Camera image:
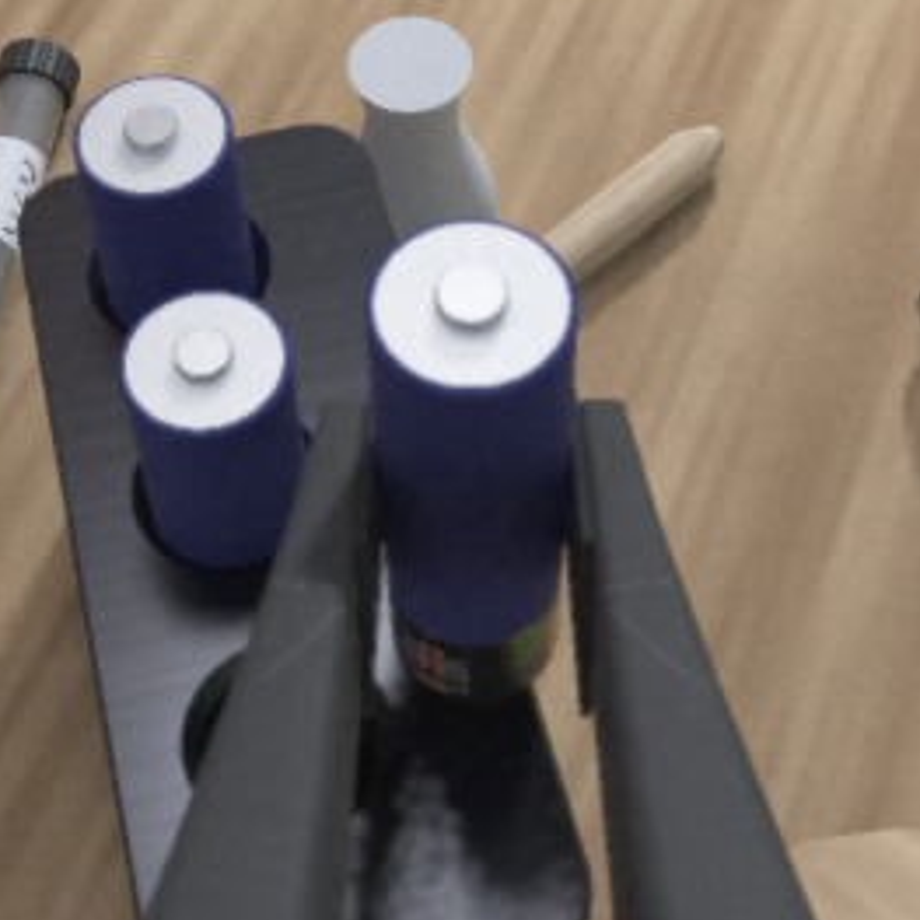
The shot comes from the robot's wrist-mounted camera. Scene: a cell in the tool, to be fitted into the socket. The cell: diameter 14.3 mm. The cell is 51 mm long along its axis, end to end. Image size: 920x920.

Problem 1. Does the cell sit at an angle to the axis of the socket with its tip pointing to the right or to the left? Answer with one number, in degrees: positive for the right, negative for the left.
0
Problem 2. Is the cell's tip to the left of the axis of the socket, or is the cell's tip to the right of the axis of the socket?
right
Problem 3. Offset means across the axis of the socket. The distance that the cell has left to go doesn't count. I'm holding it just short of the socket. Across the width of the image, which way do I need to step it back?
To the left.
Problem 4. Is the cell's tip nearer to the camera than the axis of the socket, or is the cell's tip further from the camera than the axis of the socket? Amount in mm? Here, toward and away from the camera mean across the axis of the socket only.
8.1 mm further
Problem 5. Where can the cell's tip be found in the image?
[474, 625]
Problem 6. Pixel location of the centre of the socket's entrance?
[287, 736]
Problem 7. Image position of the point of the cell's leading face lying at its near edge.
[484, 704]
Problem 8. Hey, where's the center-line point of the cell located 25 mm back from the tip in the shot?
[473, 484]
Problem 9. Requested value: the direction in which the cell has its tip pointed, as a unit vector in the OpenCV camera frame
[0.02, 0.60, 0.80]
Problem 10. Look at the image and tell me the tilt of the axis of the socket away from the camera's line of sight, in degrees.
23
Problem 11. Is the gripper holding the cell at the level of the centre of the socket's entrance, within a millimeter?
yes
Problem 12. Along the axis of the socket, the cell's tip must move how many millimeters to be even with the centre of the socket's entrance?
0.2 mm
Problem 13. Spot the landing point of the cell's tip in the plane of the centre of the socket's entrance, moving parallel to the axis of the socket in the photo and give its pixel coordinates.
[474, 626]
